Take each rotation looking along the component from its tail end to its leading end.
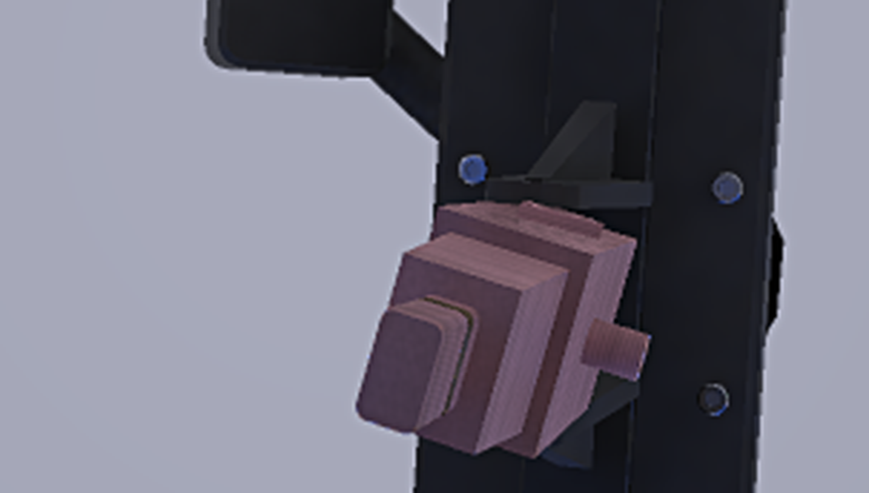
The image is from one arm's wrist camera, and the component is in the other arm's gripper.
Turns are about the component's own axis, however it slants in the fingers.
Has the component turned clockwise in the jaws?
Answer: no
